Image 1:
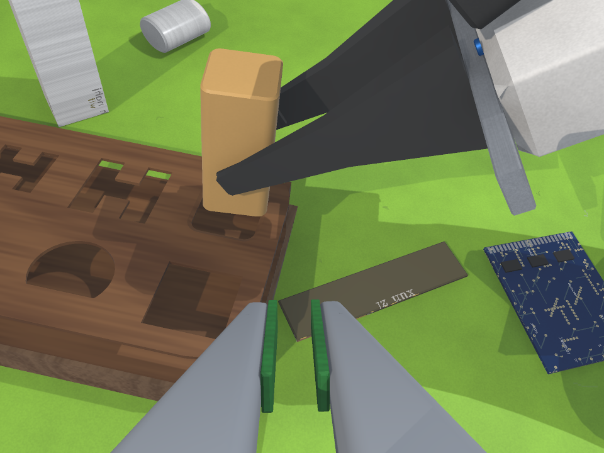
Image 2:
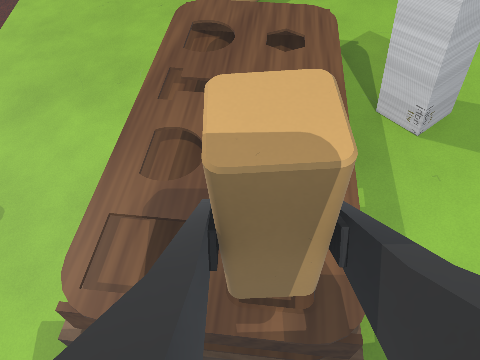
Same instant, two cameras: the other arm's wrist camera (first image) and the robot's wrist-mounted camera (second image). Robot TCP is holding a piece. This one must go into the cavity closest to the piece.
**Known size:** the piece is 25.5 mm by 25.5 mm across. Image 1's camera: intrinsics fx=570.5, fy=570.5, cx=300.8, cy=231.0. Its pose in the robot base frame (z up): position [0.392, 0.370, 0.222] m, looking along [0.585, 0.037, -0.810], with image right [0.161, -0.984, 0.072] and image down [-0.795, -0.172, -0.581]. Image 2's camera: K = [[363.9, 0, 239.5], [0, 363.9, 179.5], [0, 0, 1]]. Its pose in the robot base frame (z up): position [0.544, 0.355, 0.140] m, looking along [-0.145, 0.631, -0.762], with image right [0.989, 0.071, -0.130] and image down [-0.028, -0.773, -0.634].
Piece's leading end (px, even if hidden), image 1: (237, 192)
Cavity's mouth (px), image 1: (229, 211)
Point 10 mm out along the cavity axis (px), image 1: (229, 194)
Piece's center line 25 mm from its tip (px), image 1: (239, 145)
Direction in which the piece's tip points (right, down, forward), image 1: [-0.12, 0.64, 0.76]
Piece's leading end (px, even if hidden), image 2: (269, 256)
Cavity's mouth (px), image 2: (274, 265)
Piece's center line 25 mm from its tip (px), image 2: (271, 212)
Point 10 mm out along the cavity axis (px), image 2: (276, 251)
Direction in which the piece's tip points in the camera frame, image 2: [0.05, 0.61, 0.79]
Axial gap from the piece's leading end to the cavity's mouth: 14.5 mm
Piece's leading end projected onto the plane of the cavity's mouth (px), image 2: (266, 276)
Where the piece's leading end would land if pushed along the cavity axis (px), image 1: (237, 216)
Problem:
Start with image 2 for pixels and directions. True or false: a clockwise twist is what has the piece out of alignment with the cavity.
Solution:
False
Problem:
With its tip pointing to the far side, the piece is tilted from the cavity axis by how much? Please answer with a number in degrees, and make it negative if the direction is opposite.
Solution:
1.9
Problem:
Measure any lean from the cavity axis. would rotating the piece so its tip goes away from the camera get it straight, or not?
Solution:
no
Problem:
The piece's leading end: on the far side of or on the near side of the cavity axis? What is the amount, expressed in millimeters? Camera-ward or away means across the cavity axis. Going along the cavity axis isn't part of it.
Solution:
4.4 mm to the near side
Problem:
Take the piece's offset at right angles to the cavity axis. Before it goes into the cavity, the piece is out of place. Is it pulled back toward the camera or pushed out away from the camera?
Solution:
Pulled back
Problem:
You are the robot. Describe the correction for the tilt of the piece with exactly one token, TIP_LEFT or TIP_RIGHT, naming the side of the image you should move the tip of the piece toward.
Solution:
TIP_LEFT
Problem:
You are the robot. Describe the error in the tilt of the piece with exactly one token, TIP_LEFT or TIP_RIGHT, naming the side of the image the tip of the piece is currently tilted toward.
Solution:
TIP_RIGHT
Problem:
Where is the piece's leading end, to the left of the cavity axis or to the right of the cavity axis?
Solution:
Left
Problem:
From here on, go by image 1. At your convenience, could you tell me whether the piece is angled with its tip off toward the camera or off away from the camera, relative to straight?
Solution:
Away
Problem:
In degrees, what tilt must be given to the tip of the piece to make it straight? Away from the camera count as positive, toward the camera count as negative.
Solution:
-3.0°
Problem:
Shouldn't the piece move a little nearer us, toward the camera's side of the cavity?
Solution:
No
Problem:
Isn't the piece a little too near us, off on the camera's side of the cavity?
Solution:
Yes
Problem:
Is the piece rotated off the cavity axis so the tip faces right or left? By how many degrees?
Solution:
0.9° left
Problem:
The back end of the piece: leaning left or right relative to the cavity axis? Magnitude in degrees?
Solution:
0.9° right
